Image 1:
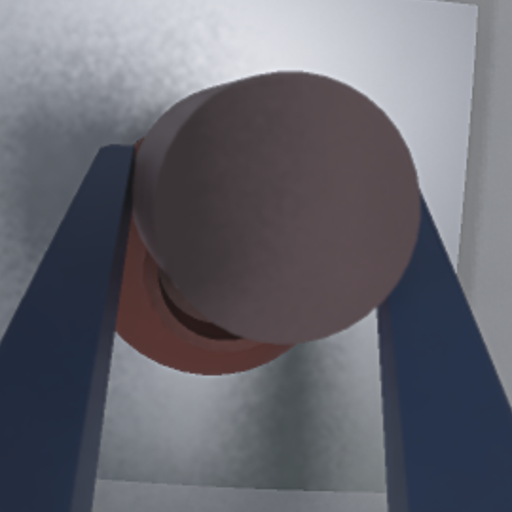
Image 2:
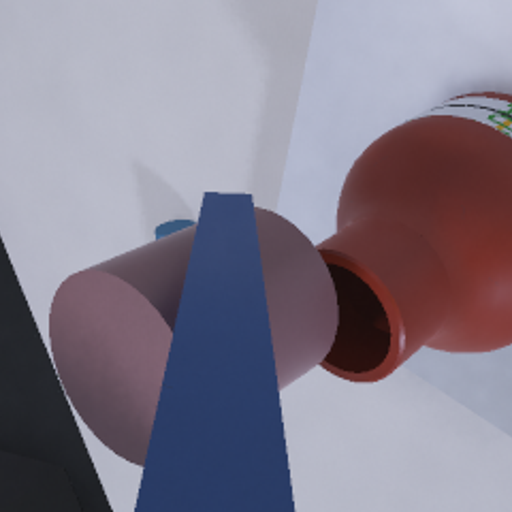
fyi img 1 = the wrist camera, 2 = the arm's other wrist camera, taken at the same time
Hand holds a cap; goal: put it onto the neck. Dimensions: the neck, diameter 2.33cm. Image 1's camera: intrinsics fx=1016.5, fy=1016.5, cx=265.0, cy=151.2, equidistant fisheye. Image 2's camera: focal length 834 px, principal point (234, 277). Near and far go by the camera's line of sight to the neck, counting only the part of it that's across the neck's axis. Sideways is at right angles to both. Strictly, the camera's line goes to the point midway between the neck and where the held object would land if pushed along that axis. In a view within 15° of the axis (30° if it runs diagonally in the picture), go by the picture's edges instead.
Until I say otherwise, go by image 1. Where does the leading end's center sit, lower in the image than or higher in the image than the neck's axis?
higher
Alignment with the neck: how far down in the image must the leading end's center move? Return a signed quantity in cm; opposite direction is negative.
1.17
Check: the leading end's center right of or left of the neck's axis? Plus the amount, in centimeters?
right, 0.10 cm
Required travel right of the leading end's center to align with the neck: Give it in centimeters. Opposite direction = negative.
-0.10
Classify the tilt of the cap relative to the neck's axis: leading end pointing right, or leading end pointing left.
left
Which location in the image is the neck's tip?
(226, 273)
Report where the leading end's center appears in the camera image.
(236, 191)
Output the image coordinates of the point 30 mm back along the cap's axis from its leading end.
(287, 207)
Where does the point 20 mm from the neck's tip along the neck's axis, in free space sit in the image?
(238, 295)
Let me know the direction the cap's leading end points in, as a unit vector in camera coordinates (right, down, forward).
[-0.21, -0.02, 0.98]
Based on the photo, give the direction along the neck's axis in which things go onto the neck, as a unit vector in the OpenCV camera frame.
[-0.11, -0.01, 0.99]
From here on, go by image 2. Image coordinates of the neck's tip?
(338, 318)
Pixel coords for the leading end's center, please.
(264, 292)
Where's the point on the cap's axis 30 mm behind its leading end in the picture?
(126, 366)
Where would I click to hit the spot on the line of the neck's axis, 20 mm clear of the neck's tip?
(256, 379)
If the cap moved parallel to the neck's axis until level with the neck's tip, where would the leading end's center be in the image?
(281, 281)
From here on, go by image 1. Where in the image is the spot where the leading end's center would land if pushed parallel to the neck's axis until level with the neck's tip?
(234, 189)
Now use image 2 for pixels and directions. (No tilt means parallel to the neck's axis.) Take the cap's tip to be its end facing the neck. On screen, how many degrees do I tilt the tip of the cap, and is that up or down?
3°, up
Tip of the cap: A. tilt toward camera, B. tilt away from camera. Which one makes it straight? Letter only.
A
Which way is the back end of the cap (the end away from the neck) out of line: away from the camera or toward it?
Toward it
